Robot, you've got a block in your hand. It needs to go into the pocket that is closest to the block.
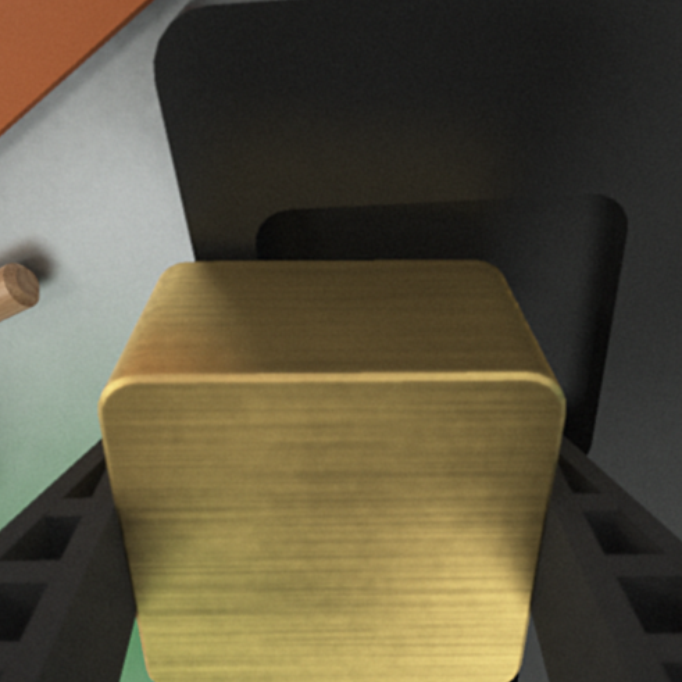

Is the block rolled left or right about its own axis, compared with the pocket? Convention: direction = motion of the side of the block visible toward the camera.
right
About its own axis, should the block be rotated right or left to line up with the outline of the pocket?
left
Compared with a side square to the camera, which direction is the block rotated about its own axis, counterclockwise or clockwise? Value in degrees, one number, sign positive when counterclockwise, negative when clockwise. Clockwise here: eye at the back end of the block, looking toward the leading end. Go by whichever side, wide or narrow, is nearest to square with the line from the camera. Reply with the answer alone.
0
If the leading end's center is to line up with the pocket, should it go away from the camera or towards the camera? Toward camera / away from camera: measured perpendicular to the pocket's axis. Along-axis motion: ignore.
towards
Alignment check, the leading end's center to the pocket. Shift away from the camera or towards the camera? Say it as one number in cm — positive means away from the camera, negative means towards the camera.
-0.61
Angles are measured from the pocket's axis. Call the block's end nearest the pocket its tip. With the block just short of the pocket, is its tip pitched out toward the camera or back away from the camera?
Back away from the camera
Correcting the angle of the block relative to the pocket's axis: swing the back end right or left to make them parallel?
left
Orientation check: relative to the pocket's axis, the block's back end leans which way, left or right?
right
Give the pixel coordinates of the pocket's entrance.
(438, 355)
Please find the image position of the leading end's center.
(332, 409)
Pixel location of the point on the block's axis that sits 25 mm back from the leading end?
(333, 535)
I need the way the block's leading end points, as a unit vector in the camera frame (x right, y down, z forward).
[-0.02, -0.50, 0.87]
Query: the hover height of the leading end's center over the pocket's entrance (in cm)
0.43 cm
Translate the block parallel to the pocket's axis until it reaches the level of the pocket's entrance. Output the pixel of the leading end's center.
(334, 389)
